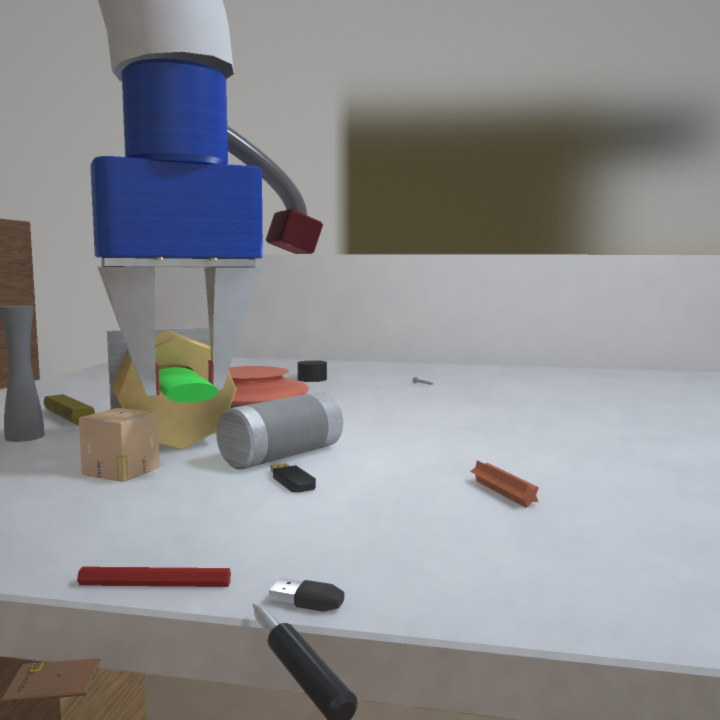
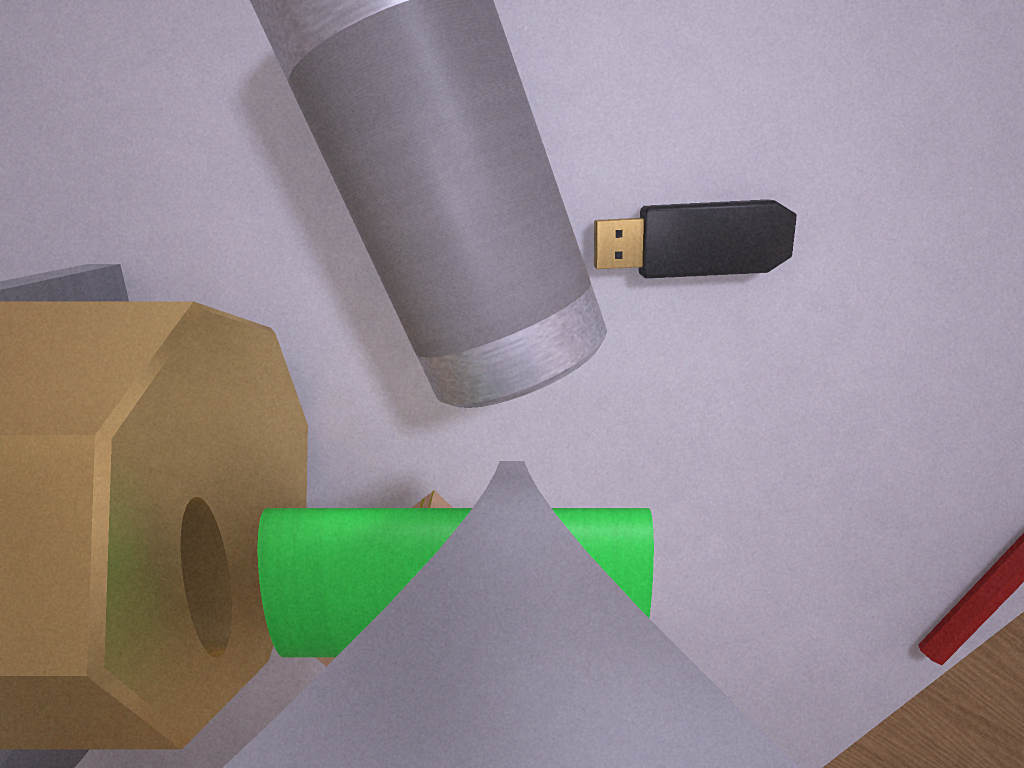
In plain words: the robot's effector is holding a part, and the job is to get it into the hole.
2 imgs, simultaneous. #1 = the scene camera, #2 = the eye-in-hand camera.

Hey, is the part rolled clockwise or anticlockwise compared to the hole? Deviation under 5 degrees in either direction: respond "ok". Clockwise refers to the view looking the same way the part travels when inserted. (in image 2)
ok
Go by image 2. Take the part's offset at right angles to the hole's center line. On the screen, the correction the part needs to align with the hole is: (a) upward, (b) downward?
(a) upward
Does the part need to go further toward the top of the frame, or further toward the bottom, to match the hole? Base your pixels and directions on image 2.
Further toward the top
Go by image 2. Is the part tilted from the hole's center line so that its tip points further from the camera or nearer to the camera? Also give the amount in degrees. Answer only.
0 degrees
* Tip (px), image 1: (172, 375)
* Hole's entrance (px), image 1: (170, 373)
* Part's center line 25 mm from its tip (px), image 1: (178, 381)
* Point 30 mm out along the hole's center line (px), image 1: (177, 380)
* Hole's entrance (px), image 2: (208, 579)
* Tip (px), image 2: (276, 585)
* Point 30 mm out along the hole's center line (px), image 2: (361, 579)
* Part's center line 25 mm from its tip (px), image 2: (404, 585)
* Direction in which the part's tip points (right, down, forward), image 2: [-1.00, 0.00, 0.00]
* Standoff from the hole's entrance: 13 mm
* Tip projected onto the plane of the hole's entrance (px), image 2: (207, 585)
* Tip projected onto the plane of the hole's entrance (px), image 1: (168, 373)
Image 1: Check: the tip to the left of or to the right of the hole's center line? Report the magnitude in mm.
1 mm left
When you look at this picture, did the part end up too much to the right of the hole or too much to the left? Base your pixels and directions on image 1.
left
